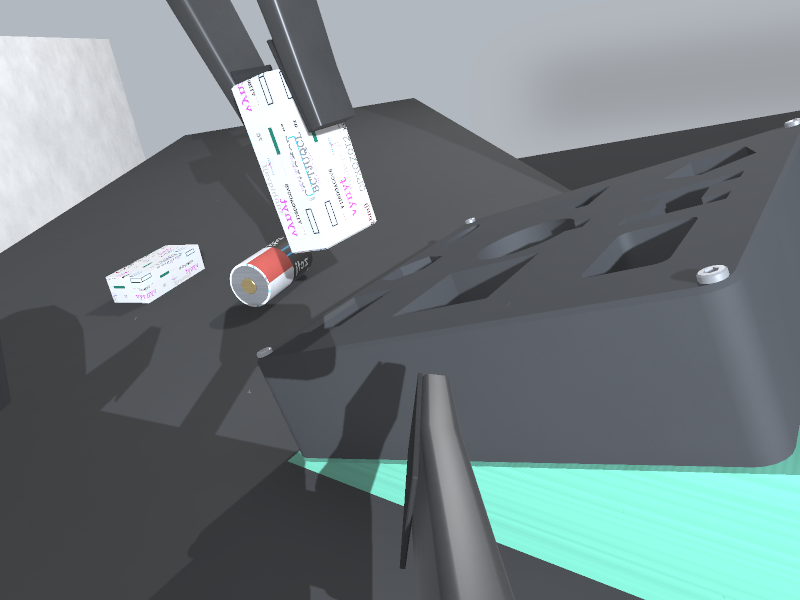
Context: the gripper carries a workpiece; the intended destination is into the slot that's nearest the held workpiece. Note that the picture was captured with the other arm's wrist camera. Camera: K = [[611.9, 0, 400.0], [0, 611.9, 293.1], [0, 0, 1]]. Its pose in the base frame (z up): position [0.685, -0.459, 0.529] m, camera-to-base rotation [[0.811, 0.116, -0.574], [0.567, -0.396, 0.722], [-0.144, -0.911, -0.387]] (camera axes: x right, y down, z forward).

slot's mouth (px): (347, 310)
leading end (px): (335, 238)
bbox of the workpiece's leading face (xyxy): [295, 223, 374, 253]
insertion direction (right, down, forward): [0.38, 0.90, 0.20]
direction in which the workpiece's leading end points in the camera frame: [0.30, 0.91, 0.29]
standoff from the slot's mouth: 31.2 mm
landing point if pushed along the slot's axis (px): (363, 301)

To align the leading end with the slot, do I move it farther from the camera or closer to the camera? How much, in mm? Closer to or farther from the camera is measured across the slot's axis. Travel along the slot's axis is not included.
Can't tell exactly from this view: somewhere between 9.0 mm closer and 2.0 mm farther. I'd look again from closer, or from another side.

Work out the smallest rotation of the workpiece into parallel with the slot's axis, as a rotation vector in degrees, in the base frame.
[-1, -7, 0]

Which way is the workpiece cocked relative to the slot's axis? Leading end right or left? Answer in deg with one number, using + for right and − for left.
-4

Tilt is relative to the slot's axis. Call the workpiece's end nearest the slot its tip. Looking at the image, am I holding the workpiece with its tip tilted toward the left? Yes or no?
Yes

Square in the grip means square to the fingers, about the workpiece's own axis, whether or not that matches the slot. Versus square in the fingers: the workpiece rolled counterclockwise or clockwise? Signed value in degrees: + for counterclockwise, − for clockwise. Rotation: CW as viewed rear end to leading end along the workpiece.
0

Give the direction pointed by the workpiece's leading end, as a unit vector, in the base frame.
[0.18, 0.01, -0.98]

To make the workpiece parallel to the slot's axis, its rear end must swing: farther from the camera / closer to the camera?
farther

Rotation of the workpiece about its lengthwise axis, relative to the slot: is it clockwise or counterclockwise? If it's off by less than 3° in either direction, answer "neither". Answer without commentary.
neither

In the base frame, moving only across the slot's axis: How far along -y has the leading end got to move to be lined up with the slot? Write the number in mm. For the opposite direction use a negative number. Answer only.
9.5
